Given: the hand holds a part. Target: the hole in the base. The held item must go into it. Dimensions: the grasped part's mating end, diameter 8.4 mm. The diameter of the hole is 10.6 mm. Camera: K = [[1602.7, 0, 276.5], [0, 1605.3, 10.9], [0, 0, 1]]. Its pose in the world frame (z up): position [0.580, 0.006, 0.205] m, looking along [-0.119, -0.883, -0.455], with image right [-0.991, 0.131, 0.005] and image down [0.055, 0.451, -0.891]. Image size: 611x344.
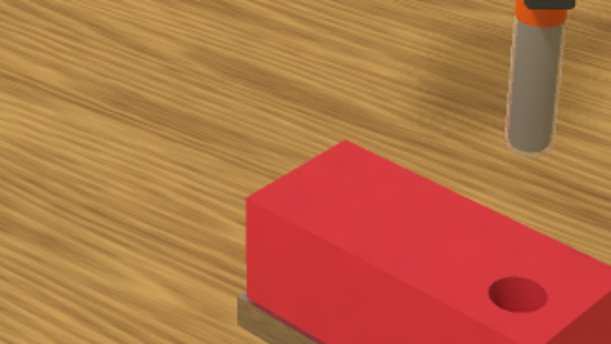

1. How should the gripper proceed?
It's lined up and straight, so guide it straight in.

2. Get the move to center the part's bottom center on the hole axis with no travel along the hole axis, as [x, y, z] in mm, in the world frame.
[-0.6, -0.5, 0.0]

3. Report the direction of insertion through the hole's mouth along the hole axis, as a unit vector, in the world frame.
[0.00, 0.00, -1.00]

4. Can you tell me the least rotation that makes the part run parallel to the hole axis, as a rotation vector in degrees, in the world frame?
[0, 0, 0]
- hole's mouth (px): (517, 294)
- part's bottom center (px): (528, 146)
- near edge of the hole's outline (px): (516, 312)
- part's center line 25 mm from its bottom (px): (540, 14)
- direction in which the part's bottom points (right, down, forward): [-0.01, 0.89, 0.45]
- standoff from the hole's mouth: 31.2 mm
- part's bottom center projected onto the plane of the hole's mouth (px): (515, 296)
